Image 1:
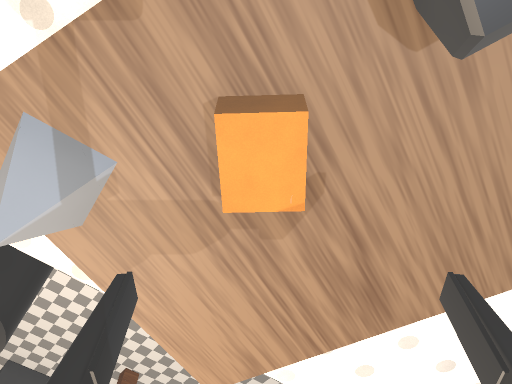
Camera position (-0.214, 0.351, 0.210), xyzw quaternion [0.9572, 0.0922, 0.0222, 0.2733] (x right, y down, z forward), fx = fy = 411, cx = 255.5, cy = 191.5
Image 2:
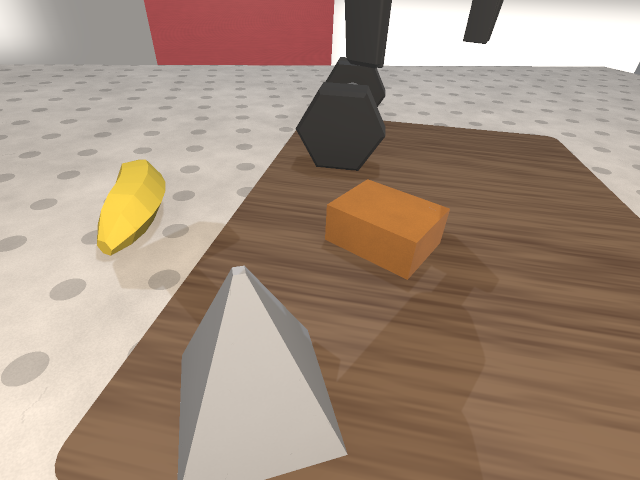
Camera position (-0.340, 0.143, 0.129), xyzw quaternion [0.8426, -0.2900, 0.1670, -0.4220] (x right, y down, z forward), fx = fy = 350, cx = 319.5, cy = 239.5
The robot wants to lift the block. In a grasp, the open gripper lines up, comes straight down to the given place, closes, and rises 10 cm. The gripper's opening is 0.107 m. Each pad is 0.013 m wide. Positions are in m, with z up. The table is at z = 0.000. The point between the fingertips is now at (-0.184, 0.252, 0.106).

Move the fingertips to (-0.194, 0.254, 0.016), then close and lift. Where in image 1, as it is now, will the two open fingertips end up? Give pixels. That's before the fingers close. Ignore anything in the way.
(161, 156) and (364, 156)

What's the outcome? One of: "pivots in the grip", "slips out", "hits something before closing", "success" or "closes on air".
success
